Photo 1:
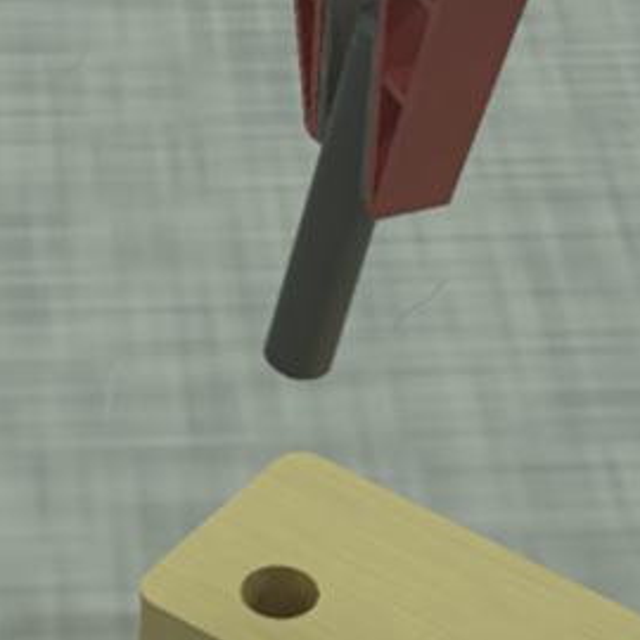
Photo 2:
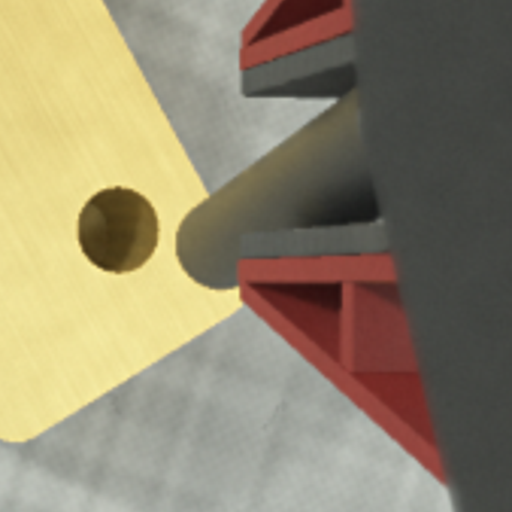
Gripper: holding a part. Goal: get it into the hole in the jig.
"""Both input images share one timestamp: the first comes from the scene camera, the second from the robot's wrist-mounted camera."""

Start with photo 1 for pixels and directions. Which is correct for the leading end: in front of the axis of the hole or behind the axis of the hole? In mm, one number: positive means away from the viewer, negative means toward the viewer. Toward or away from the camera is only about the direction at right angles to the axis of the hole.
3.7
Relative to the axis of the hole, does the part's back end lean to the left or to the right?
Right
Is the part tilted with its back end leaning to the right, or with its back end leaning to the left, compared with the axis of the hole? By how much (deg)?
Right, 10°
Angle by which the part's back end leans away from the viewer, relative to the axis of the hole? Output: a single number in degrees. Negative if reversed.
-3
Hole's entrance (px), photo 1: (279, 592)
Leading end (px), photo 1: (296, 362)
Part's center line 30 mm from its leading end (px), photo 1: (351, 177)
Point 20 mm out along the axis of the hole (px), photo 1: (287, 476)
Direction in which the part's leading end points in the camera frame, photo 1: [-0.19, 0.69, 0.70]
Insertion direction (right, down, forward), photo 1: [-0.02, 0.75, 0.66]
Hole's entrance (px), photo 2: (118, 230)
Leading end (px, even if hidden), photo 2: (217, 246)
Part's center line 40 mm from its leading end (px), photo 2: (358, 162)
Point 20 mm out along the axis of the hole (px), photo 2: (177, 221)
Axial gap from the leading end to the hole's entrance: 35.7 mm
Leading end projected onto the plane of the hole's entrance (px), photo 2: (104, 256)
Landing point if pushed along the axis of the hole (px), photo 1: (282, 573)
